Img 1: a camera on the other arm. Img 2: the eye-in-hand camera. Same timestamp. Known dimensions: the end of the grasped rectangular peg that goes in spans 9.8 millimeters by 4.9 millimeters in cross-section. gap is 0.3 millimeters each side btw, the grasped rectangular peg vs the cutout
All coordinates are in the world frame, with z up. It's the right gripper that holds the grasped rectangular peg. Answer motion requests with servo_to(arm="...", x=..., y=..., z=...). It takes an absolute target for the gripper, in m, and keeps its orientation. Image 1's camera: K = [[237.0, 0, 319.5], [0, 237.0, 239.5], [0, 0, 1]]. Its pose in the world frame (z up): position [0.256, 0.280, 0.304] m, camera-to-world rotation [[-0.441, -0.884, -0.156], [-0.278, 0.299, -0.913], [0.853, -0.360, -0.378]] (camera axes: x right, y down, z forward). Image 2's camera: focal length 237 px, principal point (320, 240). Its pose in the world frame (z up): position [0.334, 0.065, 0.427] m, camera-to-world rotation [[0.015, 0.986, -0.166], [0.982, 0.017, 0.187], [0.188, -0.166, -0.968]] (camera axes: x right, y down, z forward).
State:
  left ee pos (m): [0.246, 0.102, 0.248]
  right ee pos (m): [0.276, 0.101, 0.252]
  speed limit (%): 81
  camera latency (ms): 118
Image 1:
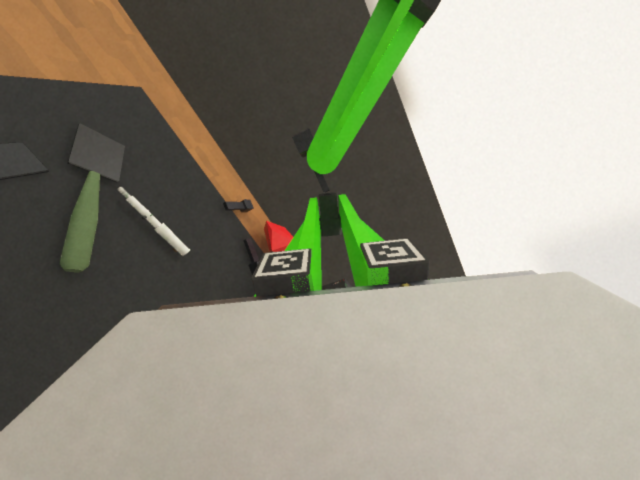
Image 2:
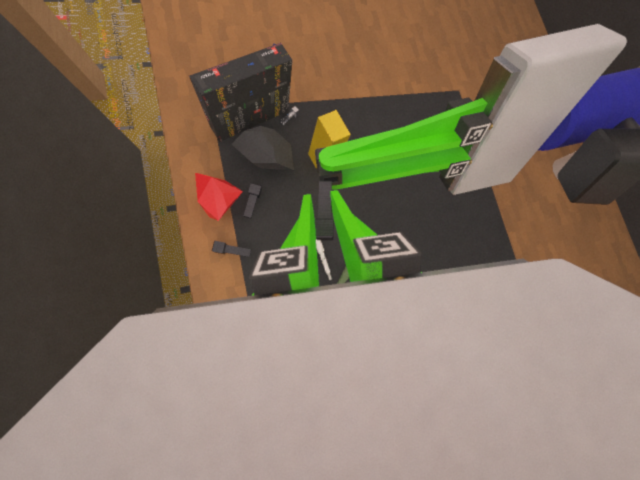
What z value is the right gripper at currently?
0.252
